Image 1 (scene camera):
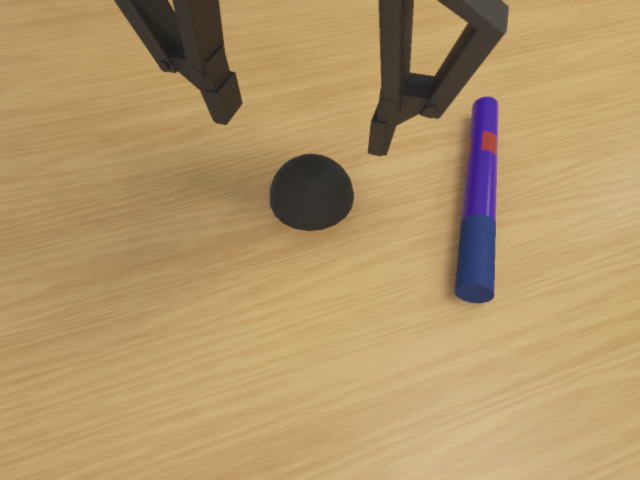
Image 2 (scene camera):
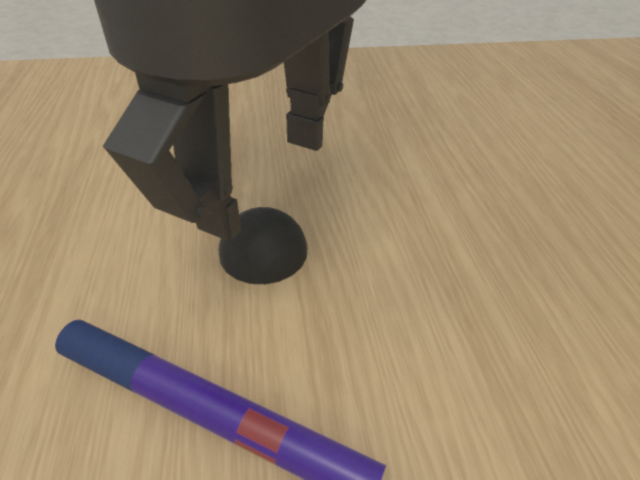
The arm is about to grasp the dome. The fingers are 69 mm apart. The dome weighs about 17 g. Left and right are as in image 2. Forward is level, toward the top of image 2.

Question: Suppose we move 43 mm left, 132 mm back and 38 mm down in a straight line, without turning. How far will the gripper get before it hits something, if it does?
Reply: About 126 mm
